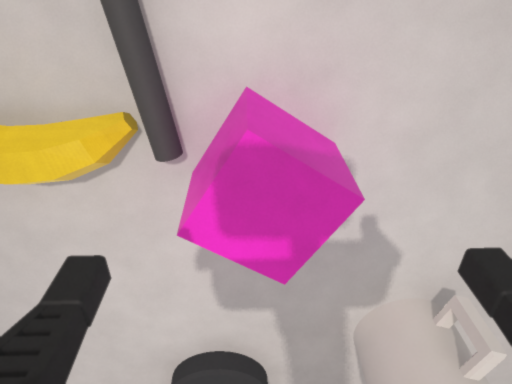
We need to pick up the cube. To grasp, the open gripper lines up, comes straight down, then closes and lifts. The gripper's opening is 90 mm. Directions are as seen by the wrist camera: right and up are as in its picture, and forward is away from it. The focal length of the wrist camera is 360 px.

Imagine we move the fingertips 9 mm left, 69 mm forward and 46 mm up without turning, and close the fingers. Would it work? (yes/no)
no

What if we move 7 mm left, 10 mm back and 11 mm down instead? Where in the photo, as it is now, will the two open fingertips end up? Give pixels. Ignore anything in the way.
[61, 323] and [454, 314]

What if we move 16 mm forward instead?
[130, 256] and [430, 250]
